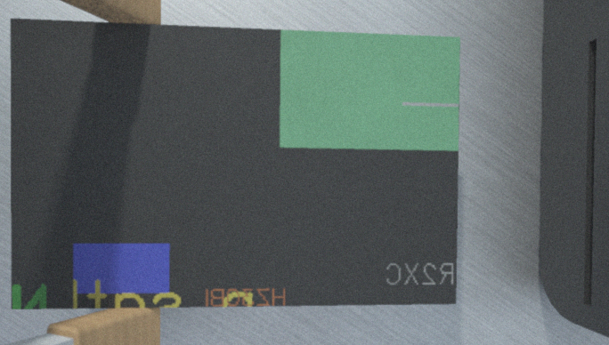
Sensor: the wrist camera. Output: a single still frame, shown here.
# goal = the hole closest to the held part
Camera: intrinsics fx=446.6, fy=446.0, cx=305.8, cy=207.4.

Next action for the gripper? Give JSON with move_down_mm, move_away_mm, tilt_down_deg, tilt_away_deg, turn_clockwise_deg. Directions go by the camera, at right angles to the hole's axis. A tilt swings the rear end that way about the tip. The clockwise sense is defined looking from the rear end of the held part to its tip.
{"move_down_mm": 0.0, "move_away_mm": -0.1, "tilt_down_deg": 0, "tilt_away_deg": 0, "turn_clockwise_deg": 0}

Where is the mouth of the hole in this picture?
(590,173)

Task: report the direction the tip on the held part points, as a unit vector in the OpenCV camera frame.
[1.00, 0.01, 0.09]

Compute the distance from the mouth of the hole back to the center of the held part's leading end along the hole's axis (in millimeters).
28 mm

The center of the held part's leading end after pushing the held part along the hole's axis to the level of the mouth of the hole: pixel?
(589,173)

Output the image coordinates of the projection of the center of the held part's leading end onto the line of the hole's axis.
(458,171)
